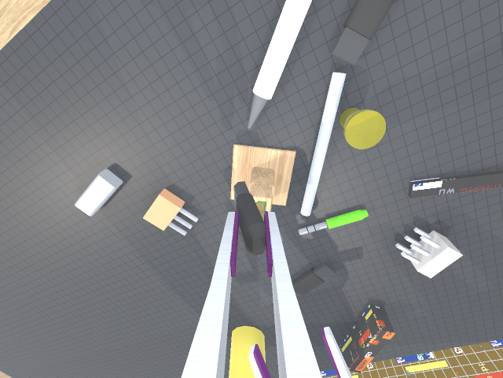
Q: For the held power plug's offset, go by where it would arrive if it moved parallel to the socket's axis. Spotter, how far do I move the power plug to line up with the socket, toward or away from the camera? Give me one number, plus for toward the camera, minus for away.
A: -17.3 mm
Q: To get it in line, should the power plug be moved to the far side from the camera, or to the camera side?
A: To the far side from the camera, 17.3 mm.
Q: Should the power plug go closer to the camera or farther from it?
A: Farther
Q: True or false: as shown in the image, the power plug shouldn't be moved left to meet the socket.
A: True
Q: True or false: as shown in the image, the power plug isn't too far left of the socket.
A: False
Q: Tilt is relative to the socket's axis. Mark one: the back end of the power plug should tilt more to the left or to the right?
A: left
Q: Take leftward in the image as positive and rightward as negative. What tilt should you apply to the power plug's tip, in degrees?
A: -18.3°
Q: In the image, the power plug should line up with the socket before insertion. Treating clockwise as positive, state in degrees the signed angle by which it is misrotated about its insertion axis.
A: -5.2°
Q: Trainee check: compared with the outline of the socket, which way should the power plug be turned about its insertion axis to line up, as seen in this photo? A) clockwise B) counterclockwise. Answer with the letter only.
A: A
